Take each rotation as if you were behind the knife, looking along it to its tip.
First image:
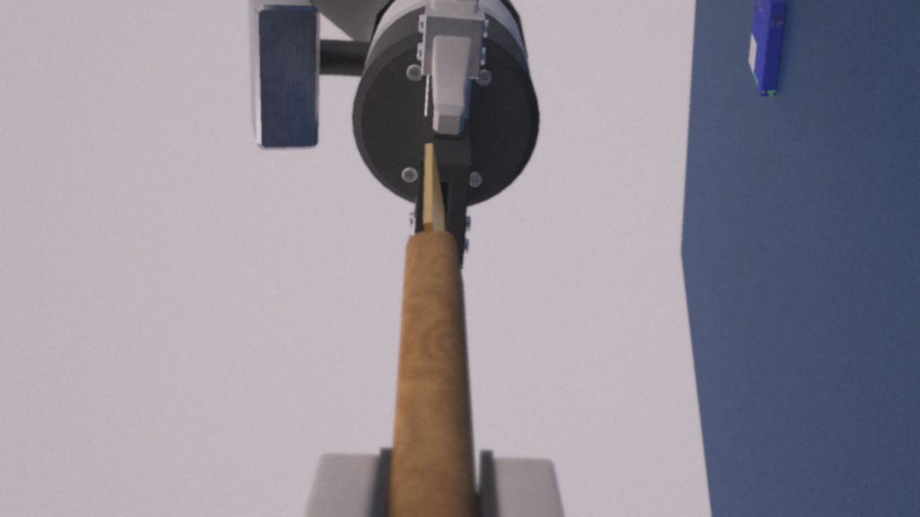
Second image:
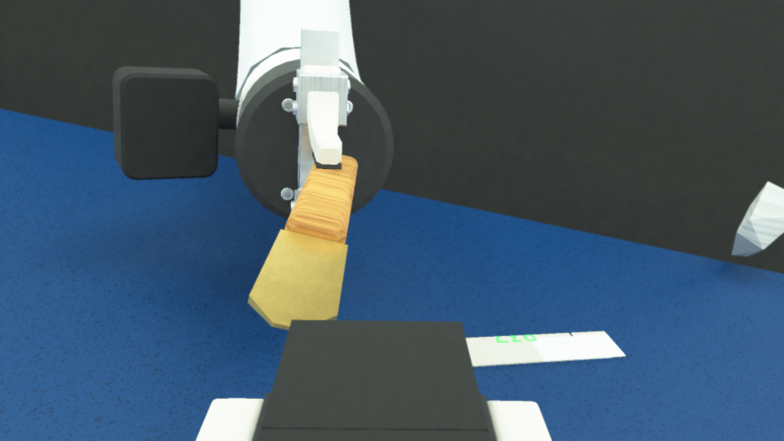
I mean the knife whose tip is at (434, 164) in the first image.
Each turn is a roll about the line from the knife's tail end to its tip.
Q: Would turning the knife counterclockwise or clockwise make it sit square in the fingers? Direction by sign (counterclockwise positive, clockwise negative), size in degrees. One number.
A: -11

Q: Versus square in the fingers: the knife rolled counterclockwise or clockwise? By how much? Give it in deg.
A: Counterclockwise, 11 deg
